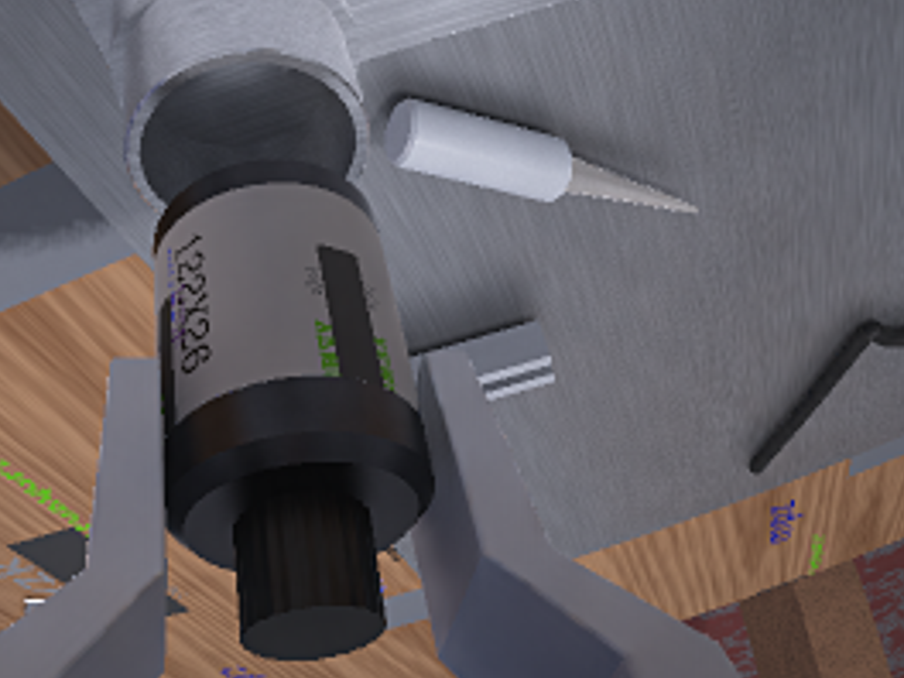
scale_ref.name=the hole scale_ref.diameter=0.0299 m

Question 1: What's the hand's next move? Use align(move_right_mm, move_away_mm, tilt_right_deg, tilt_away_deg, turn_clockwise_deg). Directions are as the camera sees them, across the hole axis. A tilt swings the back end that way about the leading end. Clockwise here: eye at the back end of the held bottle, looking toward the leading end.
align(-0.4, -0.1, 0, 0, 0)
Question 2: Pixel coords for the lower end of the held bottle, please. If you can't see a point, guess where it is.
(263, 233)
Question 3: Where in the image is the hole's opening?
(248, 151)
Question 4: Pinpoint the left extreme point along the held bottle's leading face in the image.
(170, 246)
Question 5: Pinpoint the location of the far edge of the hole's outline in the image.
(259, 228)
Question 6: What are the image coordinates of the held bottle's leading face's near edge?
(253, 162)
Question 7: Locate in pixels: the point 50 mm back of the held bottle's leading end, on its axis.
(310, 605)
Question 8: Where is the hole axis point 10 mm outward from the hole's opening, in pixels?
(255, 201)
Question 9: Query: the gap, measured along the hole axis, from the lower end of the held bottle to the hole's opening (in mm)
15.8 mm
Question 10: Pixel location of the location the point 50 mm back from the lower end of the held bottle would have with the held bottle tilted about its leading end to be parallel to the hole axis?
(309, 605)
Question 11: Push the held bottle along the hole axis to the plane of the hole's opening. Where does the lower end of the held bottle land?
(251, 151)
